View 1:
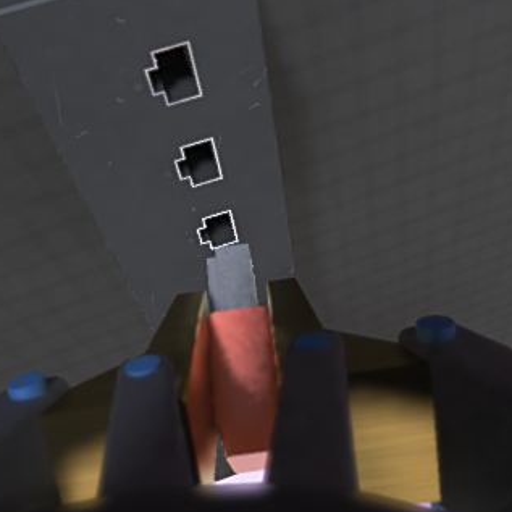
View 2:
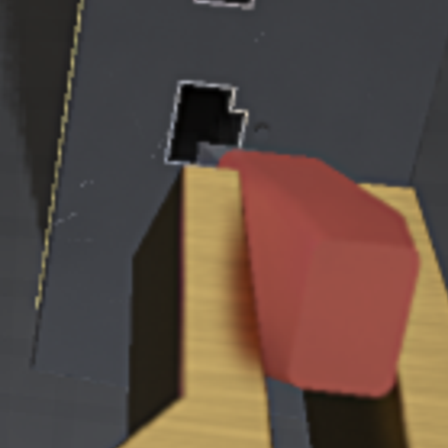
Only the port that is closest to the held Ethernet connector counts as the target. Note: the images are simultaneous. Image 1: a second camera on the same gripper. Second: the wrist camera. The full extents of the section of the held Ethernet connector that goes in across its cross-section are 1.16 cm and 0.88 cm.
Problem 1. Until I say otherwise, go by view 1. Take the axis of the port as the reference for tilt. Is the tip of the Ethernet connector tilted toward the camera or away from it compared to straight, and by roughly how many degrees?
Toward the camera, 7°
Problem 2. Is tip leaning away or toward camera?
toward
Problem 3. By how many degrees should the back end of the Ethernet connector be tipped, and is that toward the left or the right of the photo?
11°, toward the right.
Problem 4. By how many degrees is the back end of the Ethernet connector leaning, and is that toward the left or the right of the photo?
11°, toward the left.
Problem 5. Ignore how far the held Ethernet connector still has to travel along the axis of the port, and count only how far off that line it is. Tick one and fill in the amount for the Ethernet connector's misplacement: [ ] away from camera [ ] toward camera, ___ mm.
Away from camera, 1.8 mm
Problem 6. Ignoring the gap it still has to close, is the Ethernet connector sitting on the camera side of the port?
No
